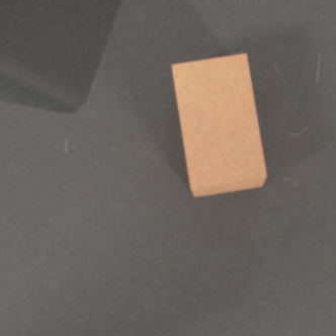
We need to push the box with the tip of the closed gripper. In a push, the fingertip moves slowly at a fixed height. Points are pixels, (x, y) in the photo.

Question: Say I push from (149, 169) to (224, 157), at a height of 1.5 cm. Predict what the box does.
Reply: It slides, and turns counterclockwise by about 35° (seen from above).
